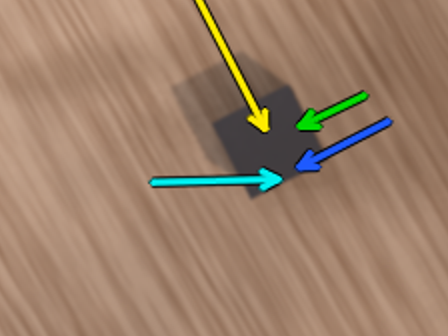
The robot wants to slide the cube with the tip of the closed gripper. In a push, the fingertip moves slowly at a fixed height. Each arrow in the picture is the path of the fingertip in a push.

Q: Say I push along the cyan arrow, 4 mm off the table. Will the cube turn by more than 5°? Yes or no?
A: Yes
